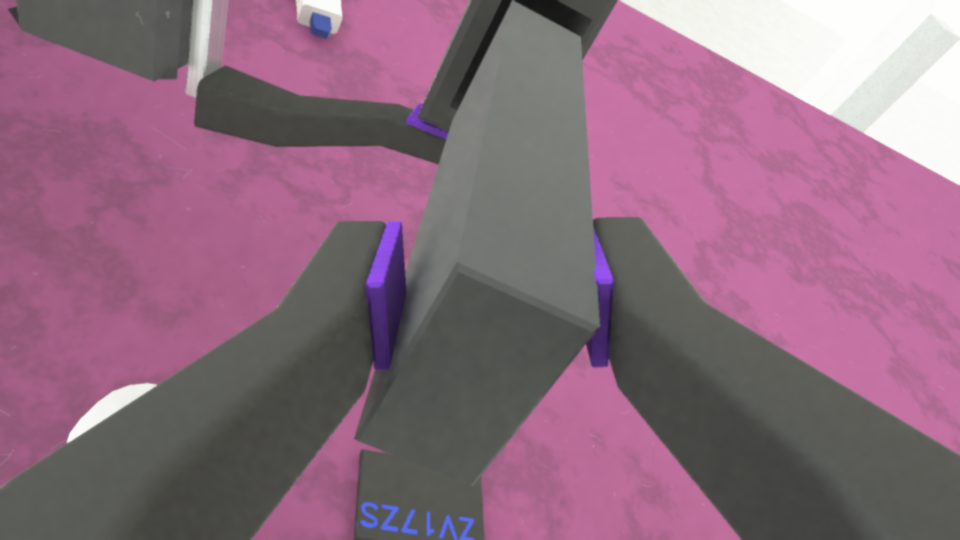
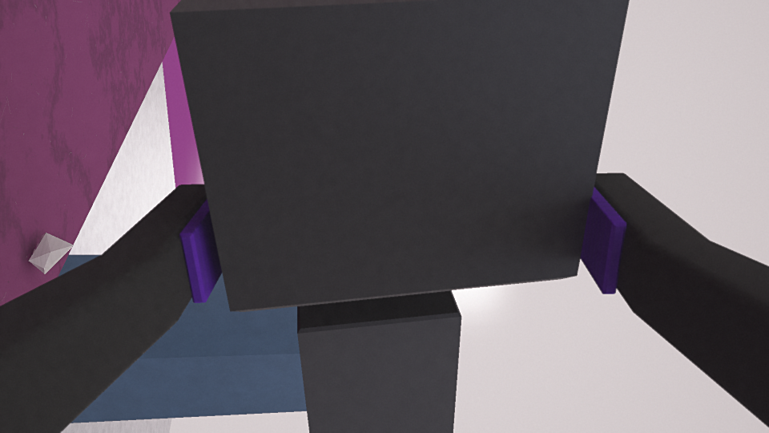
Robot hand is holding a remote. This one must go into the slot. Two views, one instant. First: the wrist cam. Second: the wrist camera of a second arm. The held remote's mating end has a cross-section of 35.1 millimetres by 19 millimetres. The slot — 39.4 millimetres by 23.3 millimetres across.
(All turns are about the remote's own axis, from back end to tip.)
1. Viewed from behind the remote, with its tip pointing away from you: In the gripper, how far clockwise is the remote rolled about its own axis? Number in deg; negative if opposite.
27
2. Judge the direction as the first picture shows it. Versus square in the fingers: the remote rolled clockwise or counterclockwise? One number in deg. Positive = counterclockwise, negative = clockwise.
-27
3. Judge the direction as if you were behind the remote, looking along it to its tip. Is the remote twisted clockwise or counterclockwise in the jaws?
Clockwise
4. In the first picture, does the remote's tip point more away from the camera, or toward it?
Away
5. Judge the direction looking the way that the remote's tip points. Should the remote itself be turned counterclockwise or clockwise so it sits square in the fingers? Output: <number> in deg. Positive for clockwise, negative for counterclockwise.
-27
